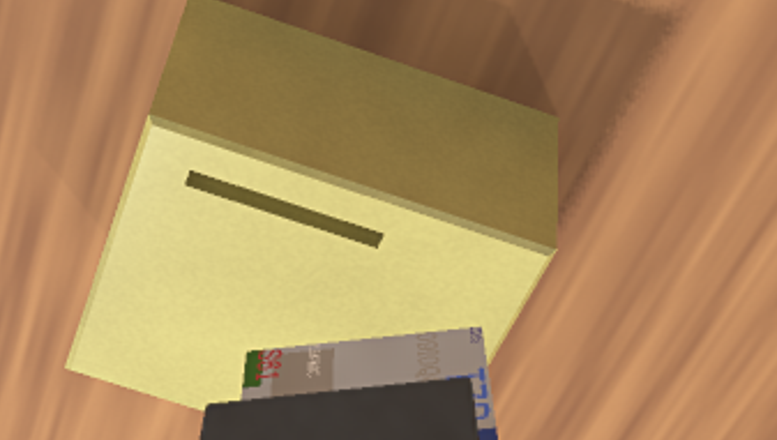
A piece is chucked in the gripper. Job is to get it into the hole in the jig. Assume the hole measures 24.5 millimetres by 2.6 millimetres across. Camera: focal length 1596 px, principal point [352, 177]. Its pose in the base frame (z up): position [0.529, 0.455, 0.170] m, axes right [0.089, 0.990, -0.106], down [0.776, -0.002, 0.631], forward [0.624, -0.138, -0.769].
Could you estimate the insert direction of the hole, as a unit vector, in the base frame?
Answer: [0.00, 0.00, -1.00]
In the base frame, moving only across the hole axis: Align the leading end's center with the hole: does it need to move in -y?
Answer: yes
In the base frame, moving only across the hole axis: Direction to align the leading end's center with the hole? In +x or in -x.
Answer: +x
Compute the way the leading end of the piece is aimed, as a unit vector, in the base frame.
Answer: [0.24, -0.12, -0.96]
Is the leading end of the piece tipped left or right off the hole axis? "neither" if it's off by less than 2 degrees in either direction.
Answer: left
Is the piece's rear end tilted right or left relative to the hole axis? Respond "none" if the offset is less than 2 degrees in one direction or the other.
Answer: right
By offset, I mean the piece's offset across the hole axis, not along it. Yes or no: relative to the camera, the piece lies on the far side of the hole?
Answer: No
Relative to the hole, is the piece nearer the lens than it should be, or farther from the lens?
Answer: Nearer
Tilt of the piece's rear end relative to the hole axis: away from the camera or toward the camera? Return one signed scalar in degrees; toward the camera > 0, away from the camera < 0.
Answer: +15
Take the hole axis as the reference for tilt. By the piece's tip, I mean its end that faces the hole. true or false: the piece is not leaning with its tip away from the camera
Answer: false
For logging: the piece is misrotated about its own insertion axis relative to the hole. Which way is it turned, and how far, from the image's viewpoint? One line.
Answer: counterclockwise 27 degrees
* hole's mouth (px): [284, 209]
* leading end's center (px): [364, 346]
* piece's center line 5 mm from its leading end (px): [365, 373]
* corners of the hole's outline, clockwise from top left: [189, 169], [384, 234], [377, 248], [184, 185]
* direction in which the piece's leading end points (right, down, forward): [0.00, -0.42, 0.91]
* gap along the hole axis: 29 mm
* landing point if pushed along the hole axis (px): [390, 167]
